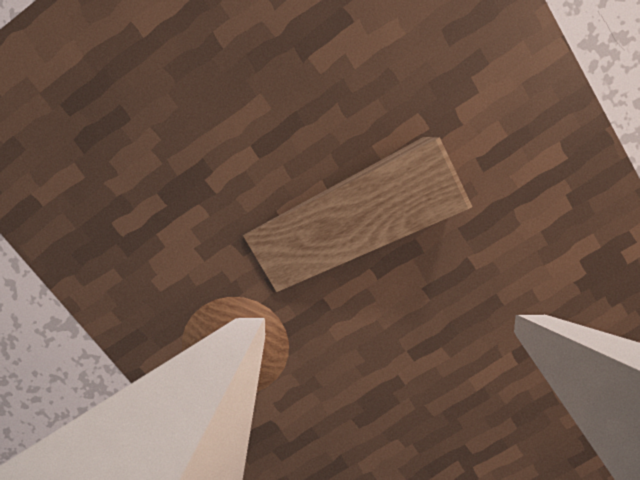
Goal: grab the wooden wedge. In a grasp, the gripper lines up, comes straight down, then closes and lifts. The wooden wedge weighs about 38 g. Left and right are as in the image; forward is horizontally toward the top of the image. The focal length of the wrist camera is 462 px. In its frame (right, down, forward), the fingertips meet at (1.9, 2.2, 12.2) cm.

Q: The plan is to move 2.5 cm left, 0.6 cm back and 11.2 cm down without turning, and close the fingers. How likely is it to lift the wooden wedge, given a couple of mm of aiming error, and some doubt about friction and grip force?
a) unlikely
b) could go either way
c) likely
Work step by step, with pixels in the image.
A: Open fingertips: (237, 247) and (368, 246)
Their height above the table: 1.4 cm
Way in: a finger hits the wooden wedge at (380, 244).
Answer: a
